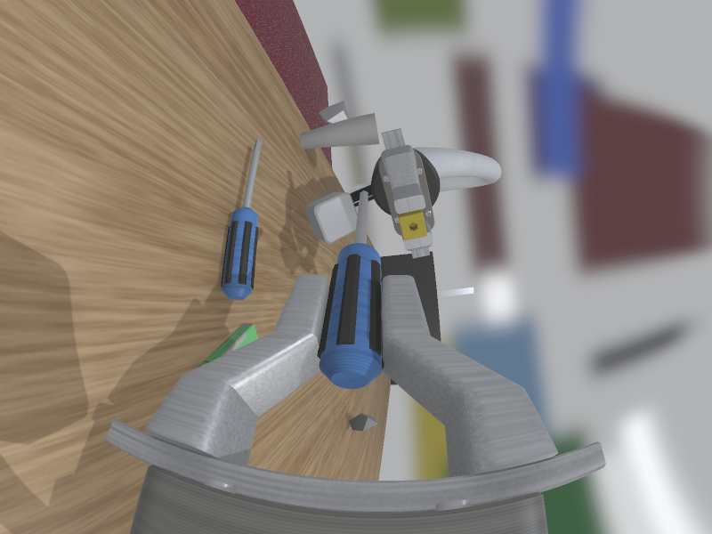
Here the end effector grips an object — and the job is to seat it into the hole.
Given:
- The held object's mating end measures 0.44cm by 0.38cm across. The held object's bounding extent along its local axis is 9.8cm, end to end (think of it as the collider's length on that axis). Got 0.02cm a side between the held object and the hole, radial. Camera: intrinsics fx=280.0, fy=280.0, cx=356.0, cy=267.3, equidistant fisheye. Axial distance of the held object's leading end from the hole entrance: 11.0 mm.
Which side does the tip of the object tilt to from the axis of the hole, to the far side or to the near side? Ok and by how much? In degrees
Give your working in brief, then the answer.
Tip at [364, 194]
50 mm back along its center line: [359, 252]
If it were straight, that would be at [352, 236]
The difference has a component of 17.2 px to the far side
At about 2.66 px/mm, that's 17.2 / 2.66 = 6.5 mm
Its rear end leans asin(6.5 / 50) = 7° that way, so its tip points to the near side
So: 7° to the near side
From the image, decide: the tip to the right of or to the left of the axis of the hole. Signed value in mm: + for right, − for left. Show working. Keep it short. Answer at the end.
Tip at [364, 194], hole at [413, 226]
Gap along the axis ≈ 11.0 mm
Pushed straight in, it lands at [365, 188]
Its miss has a component of 46.8 px left
Scale that way ≈ 1.84 px/mm
Offset = 46.8 / 1.84 = 25.4 mm
So: -25.4
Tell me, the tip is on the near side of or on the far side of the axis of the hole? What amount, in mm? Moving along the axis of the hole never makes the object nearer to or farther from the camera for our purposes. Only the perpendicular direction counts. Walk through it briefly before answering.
Tip at [364, 194], hole at [413, 226]
Gap along the axis ≈ 11.0 mm
Pushed straight in, it lands at [365, 188]
Its miss has a component of 39.0 px to the near side
Scale that way ≈ 1.74 px/mm
Offset = 39.0 / 1.74 = 22.4 mm
So: 22.4 mm to the near side
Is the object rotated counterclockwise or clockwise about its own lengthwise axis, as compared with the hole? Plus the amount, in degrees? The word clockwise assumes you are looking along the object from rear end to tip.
Can't tell exactly from this view: probably between 30° clockwise and 3° counterclockwise. A closer look or another angle would help.
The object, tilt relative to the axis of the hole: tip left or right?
Left
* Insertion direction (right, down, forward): [0.10, -0.52, 0.85]
